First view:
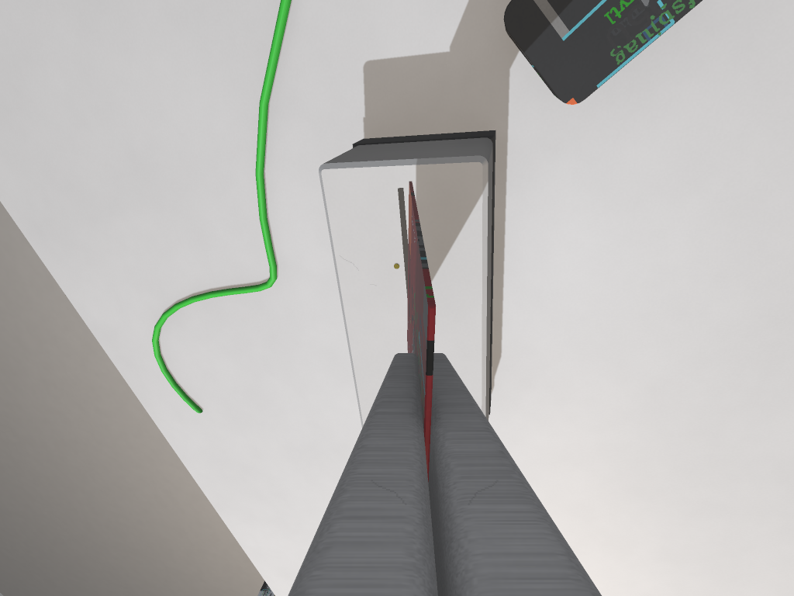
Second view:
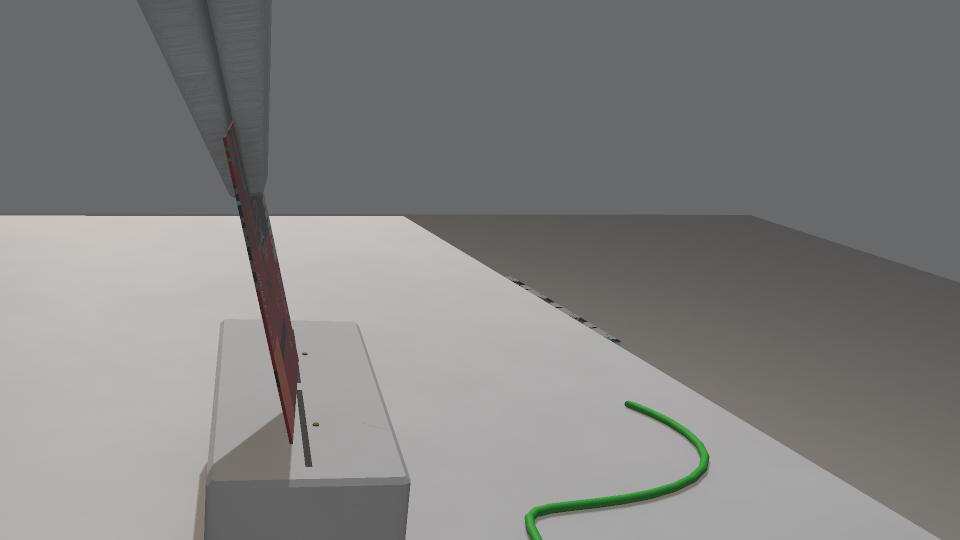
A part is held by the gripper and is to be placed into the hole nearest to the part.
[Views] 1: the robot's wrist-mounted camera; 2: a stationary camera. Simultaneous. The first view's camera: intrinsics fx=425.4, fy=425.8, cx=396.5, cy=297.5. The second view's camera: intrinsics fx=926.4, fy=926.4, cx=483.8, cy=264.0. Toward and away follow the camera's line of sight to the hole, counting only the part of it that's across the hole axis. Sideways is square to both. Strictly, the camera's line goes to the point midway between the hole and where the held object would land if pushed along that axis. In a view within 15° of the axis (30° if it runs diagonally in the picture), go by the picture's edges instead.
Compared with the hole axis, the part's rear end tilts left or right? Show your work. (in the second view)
Leading end at (294, 398)
50 mm back along its center line: (261, 242)
If it were straight, that would be at (303, 237)
The difference has a component of 41.6 px left
At about 3.59 px/mm, that's 41.6 / 3.59 = 11.6 mm
Its rear end leans asin(11.6 / 50) = 13° that way, so its leading end points right
Final answer: Left
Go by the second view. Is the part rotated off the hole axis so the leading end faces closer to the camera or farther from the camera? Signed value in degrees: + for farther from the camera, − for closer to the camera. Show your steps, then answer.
If it were straight, the part would be seen about 67° from end-on
It's seen about 64° from end-on
Its rear end leans 67 - 64 = 3° closer to the camera, so its leading end points farther from the camera
Final answer: 3
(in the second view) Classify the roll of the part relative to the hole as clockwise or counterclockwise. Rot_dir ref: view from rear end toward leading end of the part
Clockwise
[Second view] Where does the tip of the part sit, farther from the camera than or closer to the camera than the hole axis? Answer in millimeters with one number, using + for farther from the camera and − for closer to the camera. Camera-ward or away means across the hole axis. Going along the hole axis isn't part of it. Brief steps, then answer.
The second view: leading end at (294, 398), hole at (303, 425)
The first view: leading end at (409, 266), hole at (407, 266)
Let g be the gap along the axis, d the offset away from the second view's camera, and s the offset to the right in the second view
s ≈ -3.1 mm
In the second view it looks 7.7 mm out along the axis: 0.91 g + 0.42 d = 7.7
In the first view it looks -0.3 mm out along the axis: 0.45 g + 0.81 d + 0.38 s = -0.3
Solving: g = 10.7 mm, d = -4.9 mm
Final answer: -4.9
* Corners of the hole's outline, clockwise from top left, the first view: (397, 189), (403, 189), (415, 331), (410, 331)
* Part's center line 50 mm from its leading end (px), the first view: (415, 346)
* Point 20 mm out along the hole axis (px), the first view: (393, 291)
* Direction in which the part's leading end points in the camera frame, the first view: [0.00, -0.42, 0.91]
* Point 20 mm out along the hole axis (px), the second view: (307, 364)
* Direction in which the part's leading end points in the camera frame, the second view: [0.12, 0.93, 0.35]
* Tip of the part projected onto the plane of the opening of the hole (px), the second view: (292, 431)
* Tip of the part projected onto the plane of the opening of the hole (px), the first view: (415, 253)
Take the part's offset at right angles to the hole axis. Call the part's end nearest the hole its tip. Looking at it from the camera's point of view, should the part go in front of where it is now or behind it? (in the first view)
behind
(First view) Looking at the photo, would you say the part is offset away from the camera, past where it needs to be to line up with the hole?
No
